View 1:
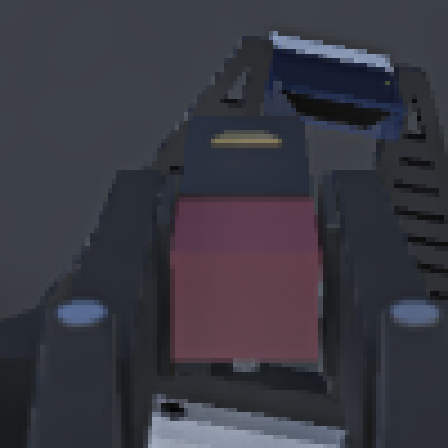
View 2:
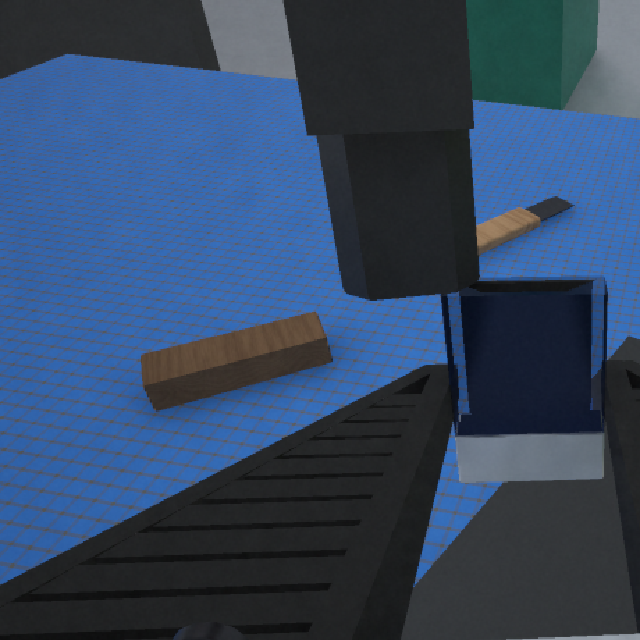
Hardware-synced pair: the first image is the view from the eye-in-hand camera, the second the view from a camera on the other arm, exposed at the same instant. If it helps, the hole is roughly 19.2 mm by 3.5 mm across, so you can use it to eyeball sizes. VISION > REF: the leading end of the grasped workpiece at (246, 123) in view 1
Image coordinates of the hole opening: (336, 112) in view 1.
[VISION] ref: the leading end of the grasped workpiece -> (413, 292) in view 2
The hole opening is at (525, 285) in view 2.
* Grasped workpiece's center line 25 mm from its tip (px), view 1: (246, 175)
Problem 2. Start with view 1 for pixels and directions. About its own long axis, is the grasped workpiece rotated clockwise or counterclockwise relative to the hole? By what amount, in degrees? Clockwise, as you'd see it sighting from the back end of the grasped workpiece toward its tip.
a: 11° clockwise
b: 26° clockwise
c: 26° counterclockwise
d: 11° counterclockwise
d
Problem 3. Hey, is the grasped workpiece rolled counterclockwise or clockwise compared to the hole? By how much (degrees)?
11° counterclockwise
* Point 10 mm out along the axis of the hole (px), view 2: (522, 217)
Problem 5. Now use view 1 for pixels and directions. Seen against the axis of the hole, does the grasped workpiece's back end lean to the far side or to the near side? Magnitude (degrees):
0°
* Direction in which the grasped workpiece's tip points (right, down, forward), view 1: [0.00, -0.31, 0.95]
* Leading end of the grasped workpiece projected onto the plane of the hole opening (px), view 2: (414, 301)
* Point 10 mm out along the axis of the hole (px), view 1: (339, 130)
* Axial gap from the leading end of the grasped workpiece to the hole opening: 1.3 mm
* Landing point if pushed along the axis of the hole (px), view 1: (246, 121)
